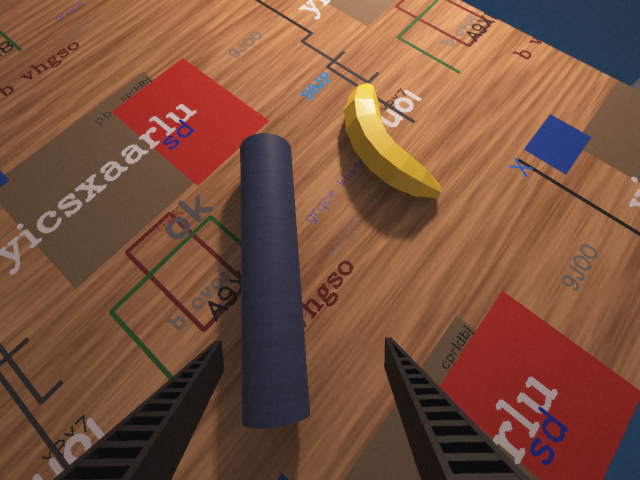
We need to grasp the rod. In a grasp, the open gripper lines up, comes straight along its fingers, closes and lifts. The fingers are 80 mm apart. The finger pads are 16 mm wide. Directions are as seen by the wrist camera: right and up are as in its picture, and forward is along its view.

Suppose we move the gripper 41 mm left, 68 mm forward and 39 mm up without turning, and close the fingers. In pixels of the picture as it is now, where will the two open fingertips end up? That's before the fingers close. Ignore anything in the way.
(198, 265) and (307, 263)

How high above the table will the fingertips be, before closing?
17 mm

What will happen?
It's held firmly, and lifts cleanly.

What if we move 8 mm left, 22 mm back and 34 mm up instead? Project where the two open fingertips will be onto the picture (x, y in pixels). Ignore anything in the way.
(185, 296) and (376, 292)

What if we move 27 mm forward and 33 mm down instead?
(238, 392) and (374, 390)

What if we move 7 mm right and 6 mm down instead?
(237, 366) and (398, 363)

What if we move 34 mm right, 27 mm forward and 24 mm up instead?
(295, 296) and (431, 293)

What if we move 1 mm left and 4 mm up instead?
(220, 346) and (381, 343)

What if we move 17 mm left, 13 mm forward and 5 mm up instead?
(198, 335) and (347, 332)

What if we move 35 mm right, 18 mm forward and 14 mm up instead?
(296, 316) and (440, 313)
